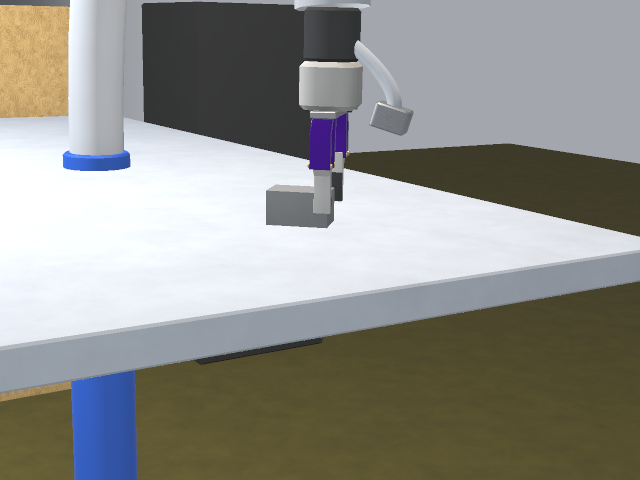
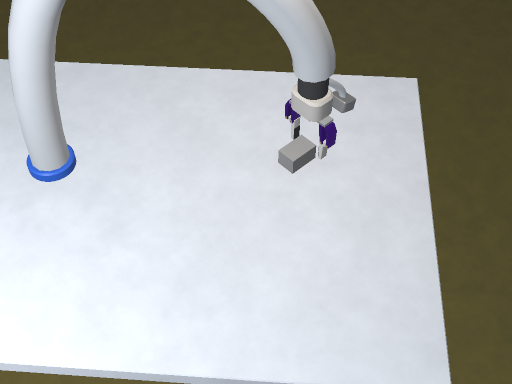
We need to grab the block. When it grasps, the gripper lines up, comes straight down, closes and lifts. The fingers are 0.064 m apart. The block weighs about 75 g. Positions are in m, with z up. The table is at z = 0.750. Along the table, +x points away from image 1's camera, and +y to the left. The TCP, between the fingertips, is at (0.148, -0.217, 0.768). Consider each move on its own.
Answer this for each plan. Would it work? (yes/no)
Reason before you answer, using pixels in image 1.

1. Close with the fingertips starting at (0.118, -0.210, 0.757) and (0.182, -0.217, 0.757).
Open fingertips: (321, 223) and (328, 212)
Their height above the table: 0.007 m
Way in: clear.
The fingers overlap it by 0.028 m from their tips.
Width at the pads: 0.040 m
Once gripped, the pads press on it head-on.
Weight: about 75 g
Center of mass: (300, 205), 0.027 m horizontally from the middle of where it's gripped
The pads can hold that.
Answer: yes

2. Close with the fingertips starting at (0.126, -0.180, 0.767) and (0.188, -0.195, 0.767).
Open fingertips: (291, 211) and (306, 200)
Their height above the table: 0.017 m
Way in: clear.
The fingers overlap it by 0.017 m from their tips.
Width at the pads: 0.039 m
Once gripped, the pads press on it head-on.
Weight: about 75 g
Center of mass: (300, 205), 0.002 m horizontally from the middle of where it's gripped
The pads can hold that.
Answer: yes

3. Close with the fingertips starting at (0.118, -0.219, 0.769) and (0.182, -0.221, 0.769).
Open fingertips: (330, 211) and (332, 200)
Their height above the table: 0.019 m
Way in: clear.
The fingers overlap it by 0.015 m from their tips.
Width at the pads: 0.040 m
Once gripped, the pads press on it about 5° from head-on.
Weight: about 75 g
Center of mass: (300, 205), 0.029 m horizontally from the middle of where it's gripped
The pads can hold that.
Answer: yes
